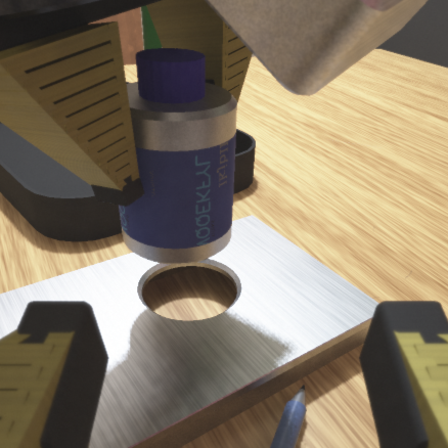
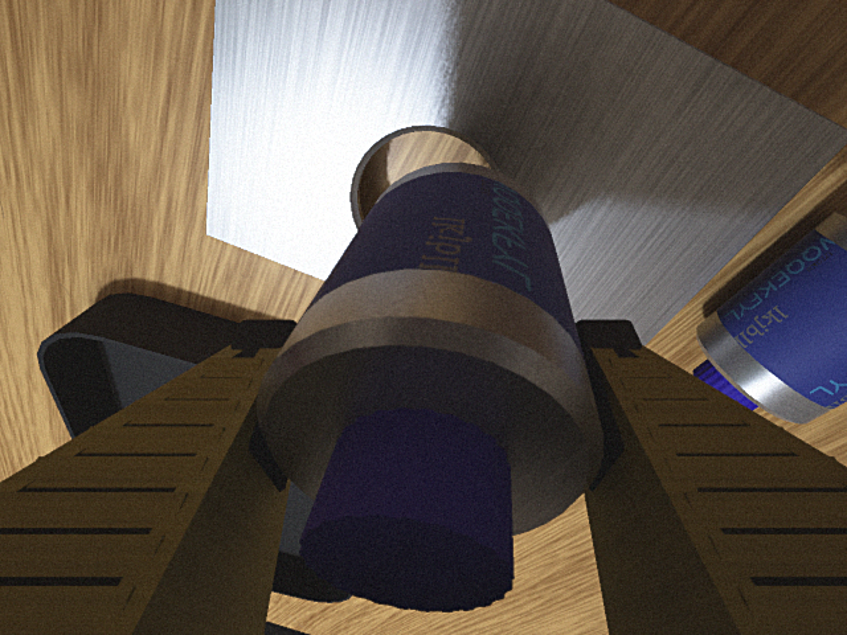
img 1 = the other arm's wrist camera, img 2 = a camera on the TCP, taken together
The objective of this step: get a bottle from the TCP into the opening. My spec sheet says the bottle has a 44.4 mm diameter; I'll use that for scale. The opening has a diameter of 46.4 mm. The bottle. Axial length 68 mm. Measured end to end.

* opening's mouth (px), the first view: [189, 285]
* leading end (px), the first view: [178, 236]
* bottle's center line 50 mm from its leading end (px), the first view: [172, 112]
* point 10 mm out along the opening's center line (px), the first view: [189, 268]
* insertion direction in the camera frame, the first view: [-0.04, 0.79, 0.62]
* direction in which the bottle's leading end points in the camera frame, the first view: [-0.04, 0.79, 0.62]
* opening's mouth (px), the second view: [427, 210]
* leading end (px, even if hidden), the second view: [456, 255]
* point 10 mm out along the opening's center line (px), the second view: [423, 224]
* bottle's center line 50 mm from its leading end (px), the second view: [428, 426]
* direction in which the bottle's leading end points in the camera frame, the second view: [0.12, -0.59, 0.80]
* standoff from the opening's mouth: 34.6 mm
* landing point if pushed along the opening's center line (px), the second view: [464, 201]
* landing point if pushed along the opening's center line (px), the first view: [180, 300]

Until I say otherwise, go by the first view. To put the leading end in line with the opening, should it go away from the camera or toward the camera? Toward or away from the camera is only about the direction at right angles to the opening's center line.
away

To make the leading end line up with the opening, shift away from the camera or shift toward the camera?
away
